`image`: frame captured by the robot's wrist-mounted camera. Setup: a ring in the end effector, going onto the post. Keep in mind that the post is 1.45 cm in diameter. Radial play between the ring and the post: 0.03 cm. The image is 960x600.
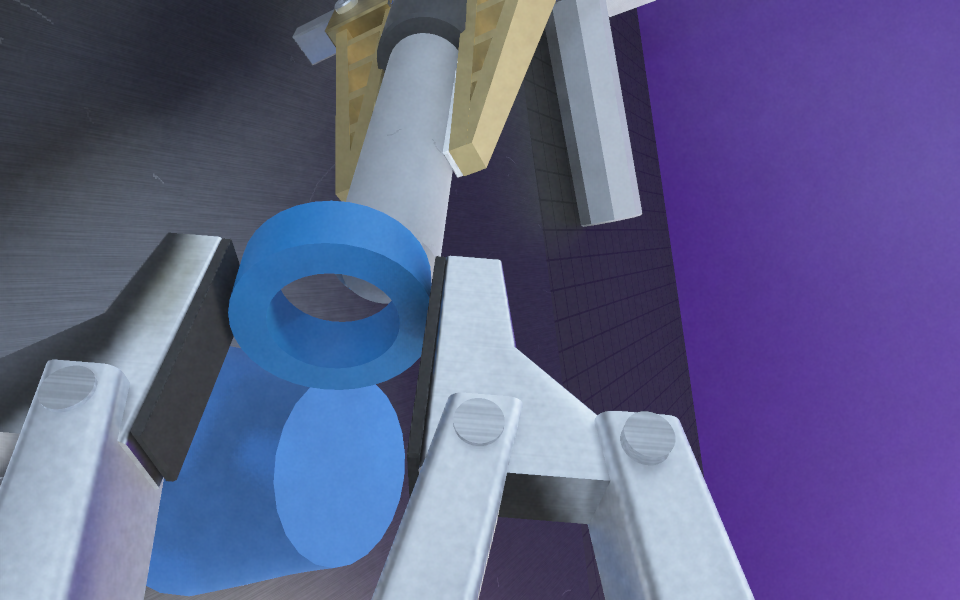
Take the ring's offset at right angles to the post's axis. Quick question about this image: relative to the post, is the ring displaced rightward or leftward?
It's displaced leftward.
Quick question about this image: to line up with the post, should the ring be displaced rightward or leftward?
It should be displaced rightward.
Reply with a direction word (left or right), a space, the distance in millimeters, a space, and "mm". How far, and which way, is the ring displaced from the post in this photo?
left 5 mm
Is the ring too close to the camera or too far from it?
Too close
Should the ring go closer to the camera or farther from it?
Farther
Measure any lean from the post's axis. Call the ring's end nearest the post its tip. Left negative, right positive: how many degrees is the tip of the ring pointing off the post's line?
-6.5°
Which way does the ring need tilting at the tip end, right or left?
Right
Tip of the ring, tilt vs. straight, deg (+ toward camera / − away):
-9.7°
